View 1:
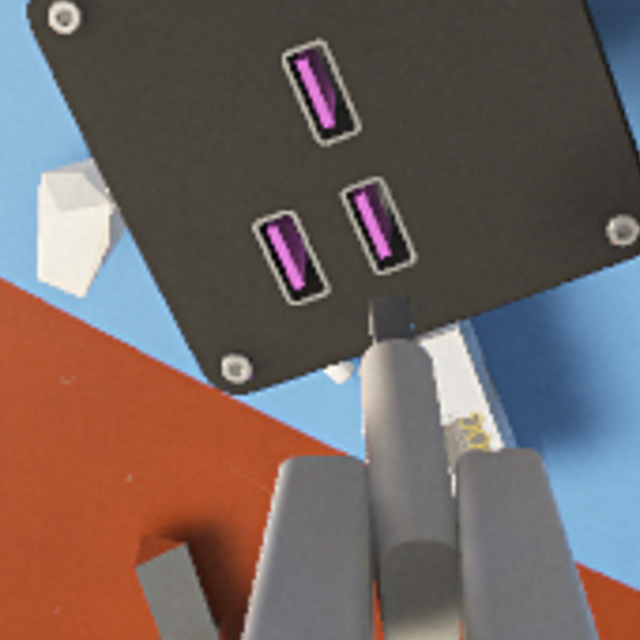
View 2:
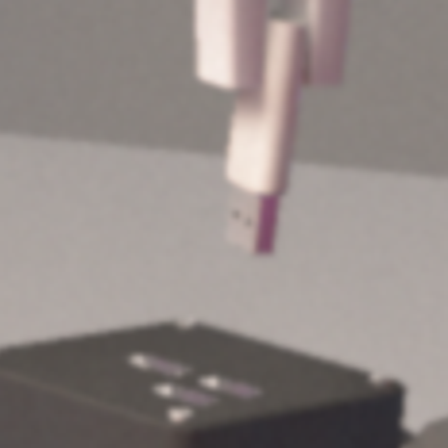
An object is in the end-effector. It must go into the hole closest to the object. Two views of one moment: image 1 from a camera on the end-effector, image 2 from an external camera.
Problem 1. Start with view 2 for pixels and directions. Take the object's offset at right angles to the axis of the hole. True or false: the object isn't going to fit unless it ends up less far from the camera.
False
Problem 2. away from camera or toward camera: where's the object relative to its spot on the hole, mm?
toward camera, 1.1 mm
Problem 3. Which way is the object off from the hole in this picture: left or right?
right
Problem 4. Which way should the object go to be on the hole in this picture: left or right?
left
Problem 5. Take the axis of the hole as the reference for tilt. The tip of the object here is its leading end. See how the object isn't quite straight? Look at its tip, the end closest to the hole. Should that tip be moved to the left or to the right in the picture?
Right
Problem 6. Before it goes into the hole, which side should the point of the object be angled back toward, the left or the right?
It should be angled back toward the right.
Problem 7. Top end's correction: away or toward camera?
away
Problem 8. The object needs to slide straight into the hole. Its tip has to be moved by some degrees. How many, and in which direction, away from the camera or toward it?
1.5 degrees, toward the camera.
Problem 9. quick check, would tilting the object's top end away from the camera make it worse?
no
